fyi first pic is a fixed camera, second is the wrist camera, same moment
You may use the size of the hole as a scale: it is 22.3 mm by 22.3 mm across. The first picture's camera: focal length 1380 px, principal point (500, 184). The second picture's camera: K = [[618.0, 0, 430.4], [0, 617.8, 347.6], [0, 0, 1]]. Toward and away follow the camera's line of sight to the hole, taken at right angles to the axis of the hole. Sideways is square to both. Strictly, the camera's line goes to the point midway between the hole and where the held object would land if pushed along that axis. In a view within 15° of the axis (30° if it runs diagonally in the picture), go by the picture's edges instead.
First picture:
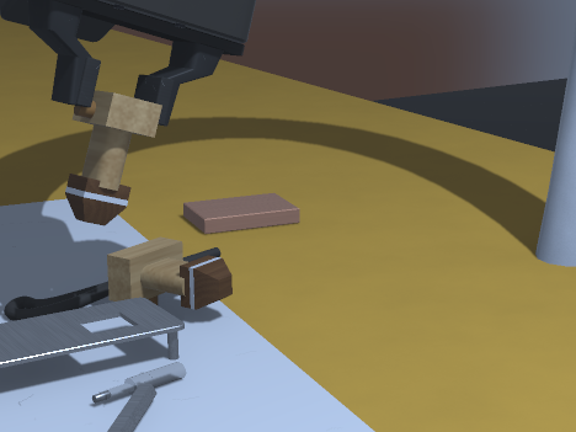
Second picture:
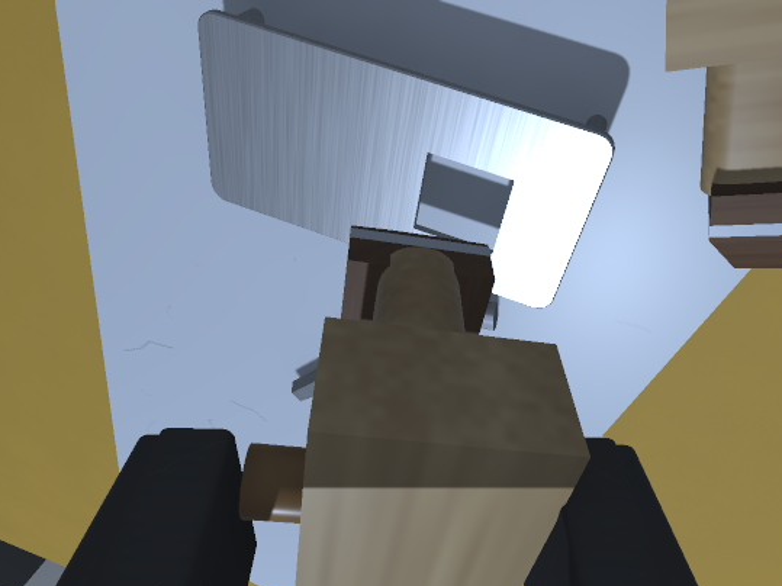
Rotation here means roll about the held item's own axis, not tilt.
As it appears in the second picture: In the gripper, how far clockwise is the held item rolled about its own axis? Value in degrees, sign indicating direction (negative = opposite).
7

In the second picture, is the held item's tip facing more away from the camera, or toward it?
away
